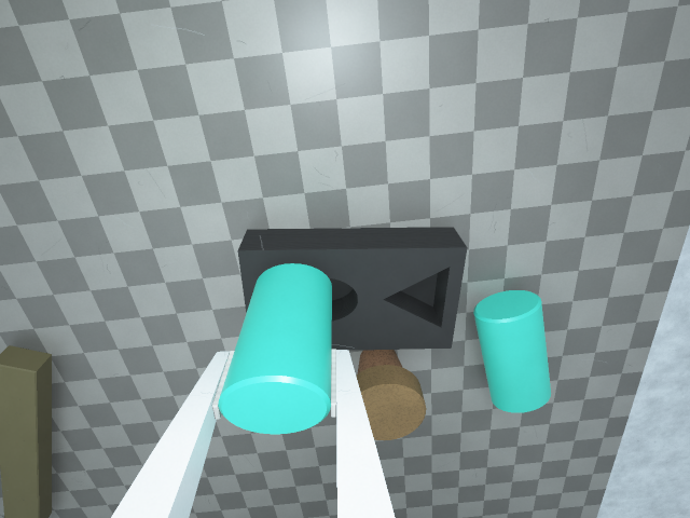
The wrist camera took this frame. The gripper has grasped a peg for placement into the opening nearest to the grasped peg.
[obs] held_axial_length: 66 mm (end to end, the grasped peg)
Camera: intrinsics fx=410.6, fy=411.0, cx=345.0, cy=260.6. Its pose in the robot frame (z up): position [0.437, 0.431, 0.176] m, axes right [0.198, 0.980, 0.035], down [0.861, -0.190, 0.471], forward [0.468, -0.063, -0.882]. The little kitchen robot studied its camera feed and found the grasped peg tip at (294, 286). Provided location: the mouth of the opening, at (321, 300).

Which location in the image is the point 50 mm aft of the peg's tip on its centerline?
(280, 369)
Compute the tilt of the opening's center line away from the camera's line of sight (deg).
34°
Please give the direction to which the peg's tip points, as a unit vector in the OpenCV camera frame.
[-0.02, -0.48, 0.88]
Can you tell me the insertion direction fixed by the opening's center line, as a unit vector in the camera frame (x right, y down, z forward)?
[-0.03, -0.47, 0.88]
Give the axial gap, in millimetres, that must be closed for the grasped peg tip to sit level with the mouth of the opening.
4.3 mm
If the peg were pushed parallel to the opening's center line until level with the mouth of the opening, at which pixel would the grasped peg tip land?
(294, 281)
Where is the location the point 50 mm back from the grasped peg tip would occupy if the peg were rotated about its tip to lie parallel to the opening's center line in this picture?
(282, 368)
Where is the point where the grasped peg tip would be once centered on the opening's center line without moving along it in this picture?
(321, 306)
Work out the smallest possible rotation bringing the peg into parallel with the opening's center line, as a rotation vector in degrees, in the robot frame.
[-1, 0, 0]
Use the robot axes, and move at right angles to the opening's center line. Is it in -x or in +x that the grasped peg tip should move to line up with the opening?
+x
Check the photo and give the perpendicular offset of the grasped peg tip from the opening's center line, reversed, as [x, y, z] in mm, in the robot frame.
[12.4, 9.2, 0.0]
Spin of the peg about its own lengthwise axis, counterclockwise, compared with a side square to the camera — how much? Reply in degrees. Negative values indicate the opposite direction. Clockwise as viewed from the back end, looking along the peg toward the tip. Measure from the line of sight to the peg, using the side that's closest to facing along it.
11
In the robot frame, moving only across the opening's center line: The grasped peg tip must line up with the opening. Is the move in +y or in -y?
+y
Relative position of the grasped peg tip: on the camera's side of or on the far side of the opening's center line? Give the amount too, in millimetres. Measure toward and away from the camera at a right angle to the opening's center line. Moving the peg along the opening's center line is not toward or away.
camera's side, 9.0 mm
